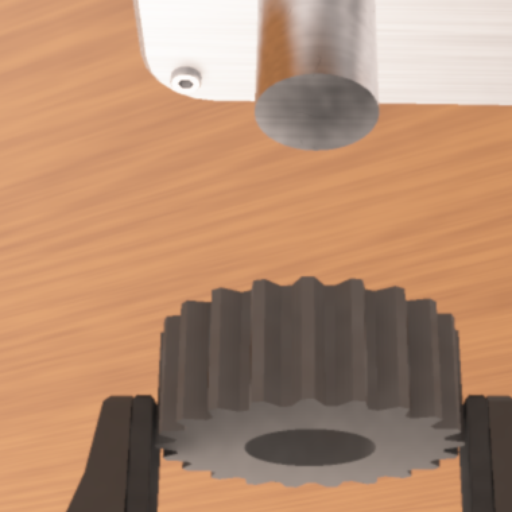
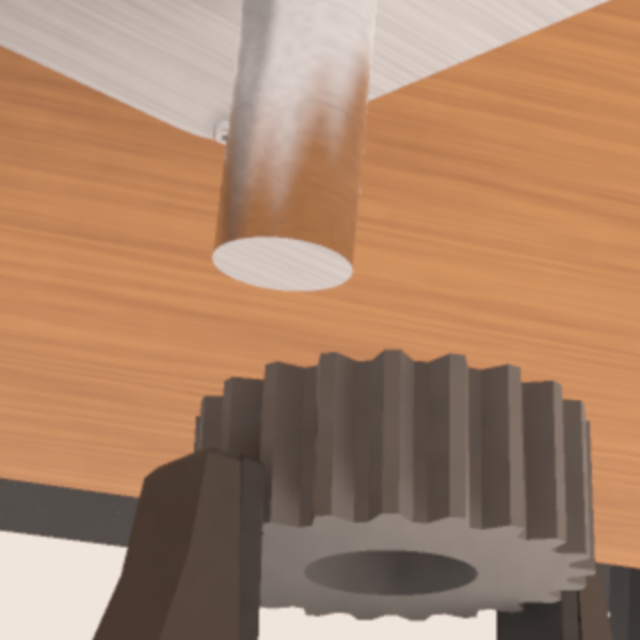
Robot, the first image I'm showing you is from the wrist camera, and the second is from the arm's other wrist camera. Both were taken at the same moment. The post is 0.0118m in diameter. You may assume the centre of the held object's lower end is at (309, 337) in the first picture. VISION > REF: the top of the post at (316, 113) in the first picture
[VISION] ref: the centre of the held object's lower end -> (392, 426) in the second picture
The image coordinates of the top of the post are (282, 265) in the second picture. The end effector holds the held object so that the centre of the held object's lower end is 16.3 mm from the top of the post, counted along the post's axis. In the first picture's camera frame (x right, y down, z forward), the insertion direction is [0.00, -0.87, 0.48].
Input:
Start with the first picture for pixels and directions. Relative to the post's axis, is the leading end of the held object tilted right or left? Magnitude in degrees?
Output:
0°
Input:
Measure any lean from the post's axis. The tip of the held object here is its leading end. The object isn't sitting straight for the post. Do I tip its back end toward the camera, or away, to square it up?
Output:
Toward
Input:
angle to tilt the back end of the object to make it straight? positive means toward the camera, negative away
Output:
+5°
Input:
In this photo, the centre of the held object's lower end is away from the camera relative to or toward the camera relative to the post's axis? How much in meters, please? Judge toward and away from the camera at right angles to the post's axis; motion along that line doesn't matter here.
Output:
Away, 0.015 m
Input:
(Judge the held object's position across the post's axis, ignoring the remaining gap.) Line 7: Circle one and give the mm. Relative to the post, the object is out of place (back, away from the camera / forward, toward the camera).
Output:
Back, away from the camera, 15 mm
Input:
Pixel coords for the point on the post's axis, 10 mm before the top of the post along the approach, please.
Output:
(317, 202)
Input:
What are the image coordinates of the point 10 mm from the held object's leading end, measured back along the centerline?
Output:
(310, 435)
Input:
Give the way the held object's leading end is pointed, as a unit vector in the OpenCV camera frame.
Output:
[0.00, -0.92, 0.40]
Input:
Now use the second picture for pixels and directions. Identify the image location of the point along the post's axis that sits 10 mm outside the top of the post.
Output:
(270, 378)
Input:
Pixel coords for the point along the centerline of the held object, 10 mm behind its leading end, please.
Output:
(391, 556)
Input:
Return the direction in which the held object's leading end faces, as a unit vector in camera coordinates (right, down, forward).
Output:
[0.01, -0.93, 0.38]
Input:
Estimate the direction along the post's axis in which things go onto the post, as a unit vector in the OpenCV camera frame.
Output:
[0.08, -0.95, 0.31]
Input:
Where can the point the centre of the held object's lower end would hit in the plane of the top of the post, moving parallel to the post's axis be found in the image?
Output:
(408, 225)
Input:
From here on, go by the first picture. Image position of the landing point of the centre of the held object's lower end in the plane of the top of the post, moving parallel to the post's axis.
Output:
(309, 199)
